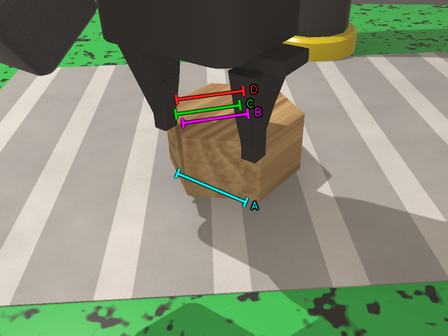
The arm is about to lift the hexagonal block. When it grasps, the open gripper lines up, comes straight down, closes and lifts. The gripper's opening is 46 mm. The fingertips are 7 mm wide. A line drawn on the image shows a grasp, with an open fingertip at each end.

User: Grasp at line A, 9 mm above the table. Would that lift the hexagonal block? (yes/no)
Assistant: no
